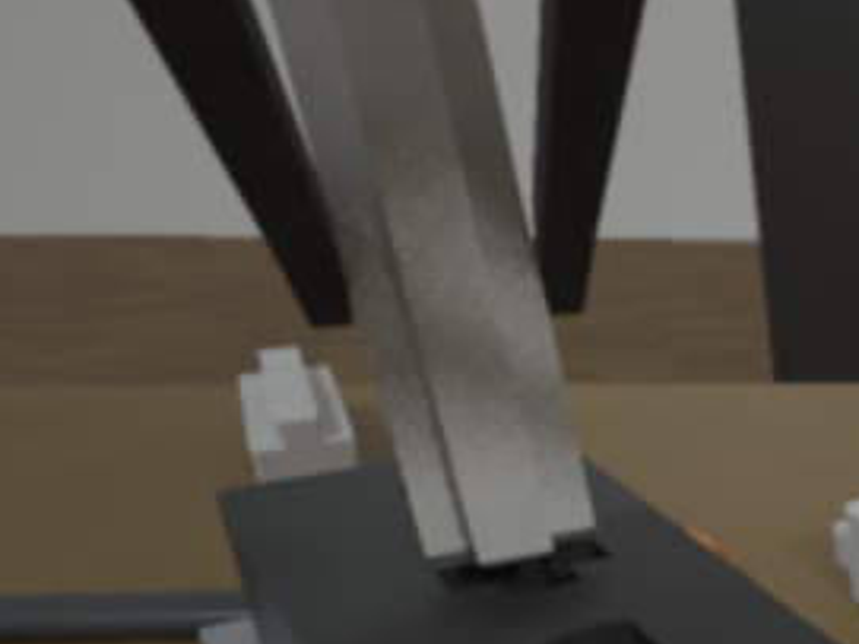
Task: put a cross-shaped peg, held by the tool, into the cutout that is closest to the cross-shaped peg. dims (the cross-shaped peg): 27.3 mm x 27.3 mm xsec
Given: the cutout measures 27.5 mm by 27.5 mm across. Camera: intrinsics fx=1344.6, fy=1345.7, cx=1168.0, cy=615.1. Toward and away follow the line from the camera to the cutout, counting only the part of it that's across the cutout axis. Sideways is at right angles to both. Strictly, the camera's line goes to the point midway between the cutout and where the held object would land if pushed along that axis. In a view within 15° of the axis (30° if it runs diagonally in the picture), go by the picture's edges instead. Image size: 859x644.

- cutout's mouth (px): x=524, y=563
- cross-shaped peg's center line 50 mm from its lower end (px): x=439, y=251
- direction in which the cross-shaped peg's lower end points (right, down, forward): [0.02, 0.90, 0.44]
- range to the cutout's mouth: 27.0 cm
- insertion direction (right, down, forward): [-0.02, 0.91, 0.42]
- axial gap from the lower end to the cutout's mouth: 5.6 mm
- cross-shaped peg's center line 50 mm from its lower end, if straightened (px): x=454, y=250
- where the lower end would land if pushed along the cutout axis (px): x=517, y=565

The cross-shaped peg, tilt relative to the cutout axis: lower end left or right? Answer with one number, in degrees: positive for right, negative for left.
3

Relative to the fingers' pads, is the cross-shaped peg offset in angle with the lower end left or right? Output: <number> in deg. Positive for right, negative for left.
4

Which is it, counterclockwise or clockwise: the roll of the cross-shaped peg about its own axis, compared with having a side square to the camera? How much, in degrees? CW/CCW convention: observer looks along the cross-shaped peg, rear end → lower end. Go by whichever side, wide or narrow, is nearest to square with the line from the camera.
0°

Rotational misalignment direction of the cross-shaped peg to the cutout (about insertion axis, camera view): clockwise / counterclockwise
clockwise

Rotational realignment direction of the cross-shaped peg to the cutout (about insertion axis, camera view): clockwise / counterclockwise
counterclockwise
